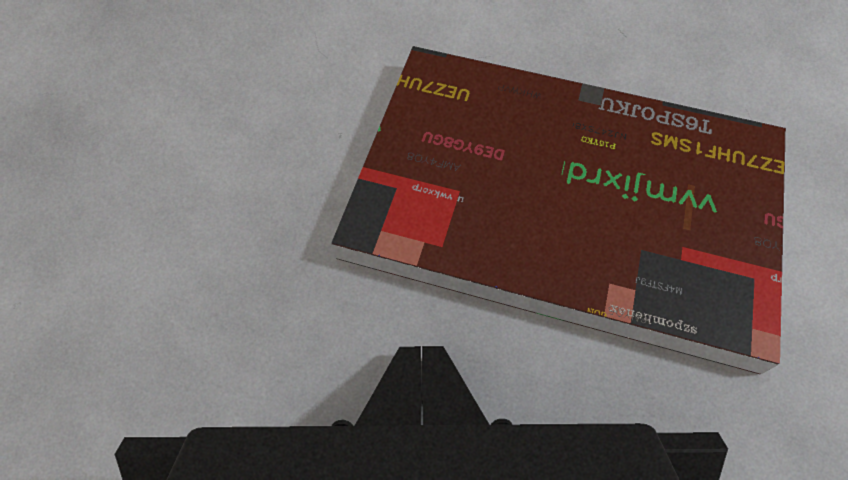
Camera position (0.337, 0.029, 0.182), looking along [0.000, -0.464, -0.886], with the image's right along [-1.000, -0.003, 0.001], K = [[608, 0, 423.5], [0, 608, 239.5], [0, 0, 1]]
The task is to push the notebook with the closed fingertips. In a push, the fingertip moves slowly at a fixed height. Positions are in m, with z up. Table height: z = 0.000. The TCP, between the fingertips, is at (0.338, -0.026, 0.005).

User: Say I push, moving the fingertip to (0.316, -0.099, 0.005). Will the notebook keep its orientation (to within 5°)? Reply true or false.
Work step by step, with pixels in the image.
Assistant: The push goes from (421, 352) to (483, 152).
In the image, it goes mostly up.
The center of mass is at (566, 191).
The push's line passes left of the center of mass.
Pushing up, left of the center of mass, turns it clockwise.
Answer: false
